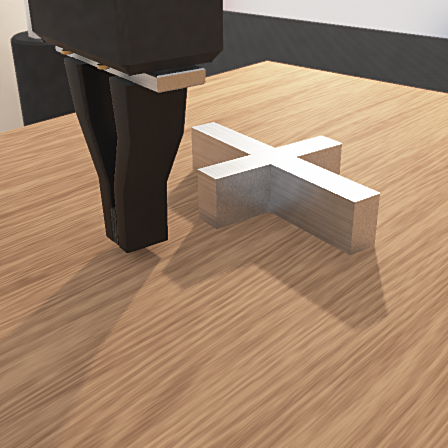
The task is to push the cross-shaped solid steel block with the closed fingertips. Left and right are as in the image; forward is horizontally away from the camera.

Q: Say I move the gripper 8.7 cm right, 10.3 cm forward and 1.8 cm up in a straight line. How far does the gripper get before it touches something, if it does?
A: About 3.1 cm
